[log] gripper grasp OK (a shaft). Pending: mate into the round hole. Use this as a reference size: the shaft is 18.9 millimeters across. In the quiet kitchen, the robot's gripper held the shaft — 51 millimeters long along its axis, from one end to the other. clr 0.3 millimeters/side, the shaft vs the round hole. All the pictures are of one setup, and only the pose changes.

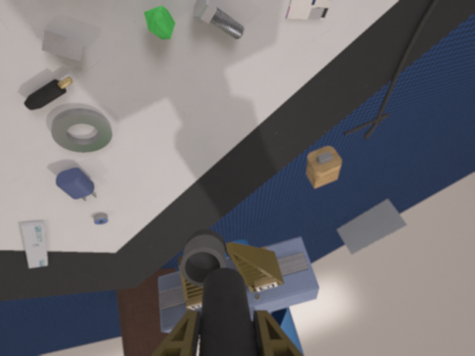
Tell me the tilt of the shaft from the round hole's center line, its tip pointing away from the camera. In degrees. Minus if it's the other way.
1

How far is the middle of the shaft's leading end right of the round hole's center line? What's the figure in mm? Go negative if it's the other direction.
11

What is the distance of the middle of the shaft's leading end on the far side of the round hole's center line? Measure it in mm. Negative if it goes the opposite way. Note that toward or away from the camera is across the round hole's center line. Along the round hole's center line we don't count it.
-10

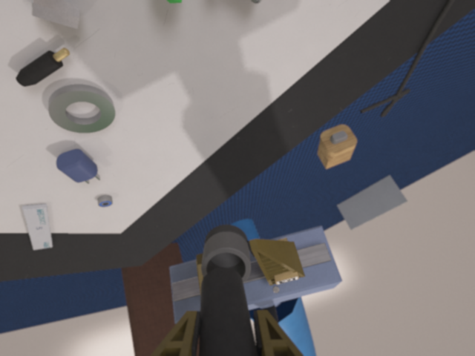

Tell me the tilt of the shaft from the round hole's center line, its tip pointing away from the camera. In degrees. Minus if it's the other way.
6

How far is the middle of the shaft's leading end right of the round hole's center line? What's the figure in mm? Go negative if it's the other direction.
-2

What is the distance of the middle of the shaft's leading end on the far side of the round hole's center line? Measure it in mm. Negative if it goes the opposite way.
-1
